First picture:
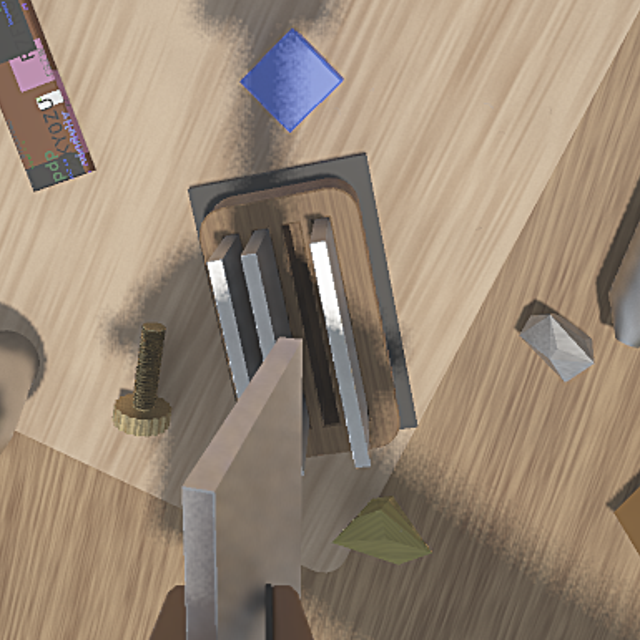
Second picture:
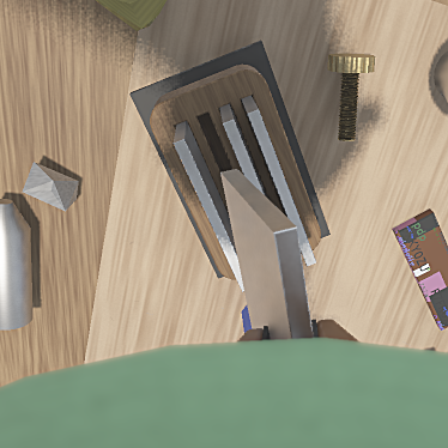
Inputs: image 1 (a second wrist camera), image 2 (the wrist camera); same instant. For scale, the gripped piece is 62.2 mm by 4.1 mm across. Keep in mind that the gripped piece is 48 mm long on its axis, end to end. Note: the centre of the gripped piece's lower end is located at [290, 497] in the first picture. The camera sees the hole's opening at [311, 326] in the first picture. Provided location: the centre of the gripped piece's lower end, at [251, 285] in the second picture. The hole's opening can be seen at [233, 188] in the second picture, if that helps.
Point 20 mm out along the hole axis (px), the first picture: [308, 351]
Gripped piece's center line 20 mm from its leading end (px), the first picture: [262, 568]
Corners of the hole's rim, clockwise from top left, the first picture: [282, 225], [298, 222], [340, 423], [323, 425]
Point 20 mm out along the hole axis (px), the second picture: [236, 204]
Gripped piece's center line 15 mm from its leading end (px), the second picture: [265, 310]
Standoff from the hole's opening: 89.8 mm
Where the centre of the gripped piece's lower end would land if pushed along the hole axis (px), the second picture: [232, 184]
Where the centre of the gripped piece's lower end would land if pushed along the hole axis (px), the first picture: [312, 331]
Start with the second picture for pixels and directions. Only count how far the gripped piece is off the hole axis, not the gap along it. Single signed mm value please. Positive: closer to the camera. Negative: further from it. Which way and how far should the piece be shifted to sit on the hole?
-1.5
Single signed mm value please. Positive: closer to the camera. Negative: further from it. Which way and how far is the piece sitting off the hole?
1.5
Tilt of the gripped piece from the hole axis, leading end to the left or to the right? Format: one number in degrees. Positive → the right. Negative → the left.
-9
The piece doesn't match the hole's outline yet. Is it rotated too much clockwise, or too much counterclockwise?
It's rotated too much clockwise.
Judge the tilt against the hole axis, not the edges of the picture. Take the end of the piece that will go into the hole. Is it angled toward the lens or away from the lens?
Away from the lens
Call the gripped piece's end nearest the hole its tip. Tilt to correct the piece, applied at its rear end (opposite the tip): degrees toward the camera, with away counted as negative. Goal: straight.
-2°
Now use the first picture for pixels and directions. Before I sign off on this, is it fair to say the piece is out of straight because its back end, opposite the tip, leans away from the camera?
Yes
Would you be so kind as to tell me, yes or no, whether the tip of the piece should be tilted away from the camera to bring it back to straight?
Yes
